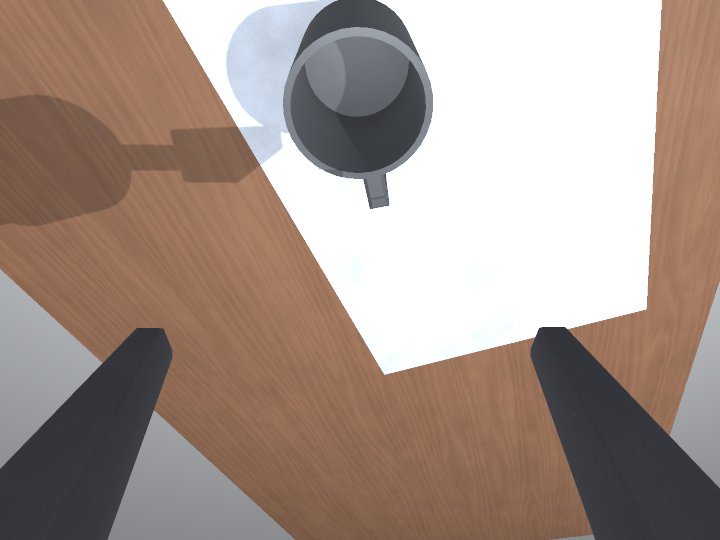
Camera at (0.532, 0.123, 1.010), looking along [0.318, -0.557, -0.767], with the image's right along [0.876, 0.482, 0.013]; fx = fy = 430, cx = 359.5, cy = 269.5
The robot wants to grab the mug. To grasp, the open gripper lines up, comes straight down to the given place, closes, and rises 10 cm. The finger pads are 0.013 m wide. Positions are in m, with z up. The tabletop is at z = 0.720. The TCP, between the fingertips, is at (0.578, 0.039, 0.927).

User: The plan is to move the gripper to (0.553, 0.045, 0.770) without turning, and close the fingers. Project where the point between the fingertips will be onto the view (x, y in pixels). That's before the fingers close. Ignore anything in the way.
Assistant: (318, 98)

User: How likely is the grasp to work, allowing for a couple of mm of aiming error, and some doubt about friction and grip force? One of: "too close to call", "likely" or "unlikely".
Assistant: unlikely

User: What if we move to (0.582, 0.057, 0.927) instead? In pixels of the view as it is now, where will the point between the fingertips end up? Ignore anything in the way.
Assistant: (398, 304)

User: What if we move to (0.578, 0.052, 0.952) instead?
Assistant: (380, 390)

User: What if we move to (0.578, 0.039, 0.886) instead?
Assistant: (352, 253)

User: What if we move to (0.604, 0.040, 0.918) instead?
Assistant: (426, 341)

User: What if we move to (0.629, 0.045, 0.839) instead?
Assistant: (454, 224)

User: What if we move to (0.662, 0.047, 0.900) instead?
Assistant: (553, 342)

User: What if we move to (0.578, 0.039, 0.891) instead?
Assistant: (352, 261)

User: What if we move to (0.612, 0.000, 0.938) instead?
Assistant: (389, 460)
